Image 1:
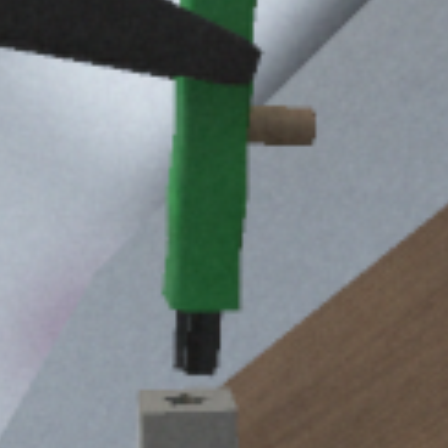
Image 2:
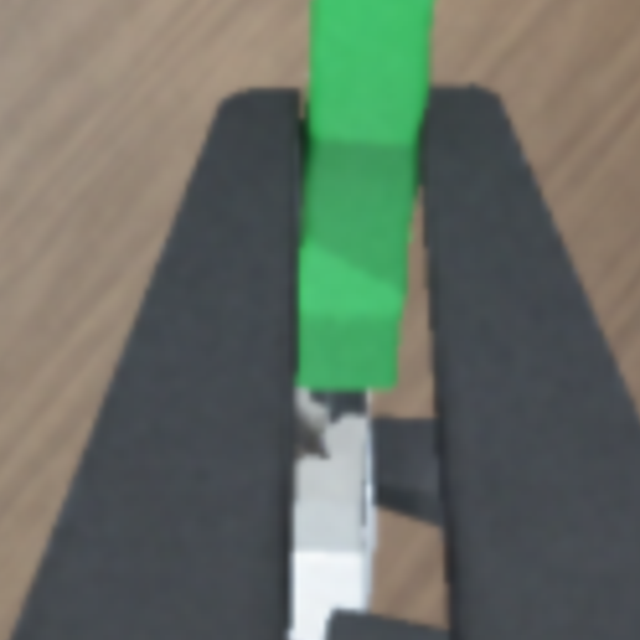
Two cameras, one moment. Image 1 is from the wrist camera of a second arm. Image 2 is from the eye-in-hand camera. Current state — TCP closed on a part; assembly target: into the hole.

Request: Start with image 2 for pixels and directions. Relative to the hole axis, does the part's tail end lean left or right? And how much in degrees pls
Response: 5 degrees right

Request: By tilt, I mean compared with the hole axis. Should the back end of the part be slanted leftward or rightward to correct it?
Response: It should be slanted leftward.

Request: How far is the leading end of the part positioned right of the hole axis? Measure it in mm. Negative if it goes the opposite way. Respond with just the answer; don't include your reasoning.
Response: +3.0

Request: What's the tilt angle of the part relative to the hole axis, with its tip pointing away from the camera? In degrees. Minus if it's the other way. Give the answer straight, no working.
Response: -3
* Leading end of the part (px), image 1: [197, 370]
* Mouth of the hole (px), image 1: [185, 399]
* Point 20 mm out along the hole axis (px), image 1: [182, 195]
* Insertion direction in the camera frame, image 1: [0.02, 1.00, -0.01]
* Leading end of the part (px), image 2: [339, 399]
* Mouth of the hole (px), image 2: [302, 434]
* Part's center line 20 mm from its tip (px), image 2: [354, 226]
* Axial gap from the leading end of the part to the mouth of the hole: 3.4 mm
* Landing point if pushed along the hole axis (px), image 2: [340, 424]
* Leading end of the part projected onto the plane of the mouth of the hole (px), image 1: [197, 406]

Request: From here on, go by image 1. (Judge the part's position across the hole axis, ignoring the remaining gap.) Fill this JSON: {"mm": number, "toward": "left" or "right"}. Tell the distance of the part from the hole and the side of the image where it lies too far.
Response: {"mm": 1.1, "toward": "right"}

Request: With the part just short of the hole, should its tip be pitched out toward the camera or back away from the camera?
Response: Out toward the camera

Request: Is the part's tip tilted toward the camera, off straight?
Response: No.
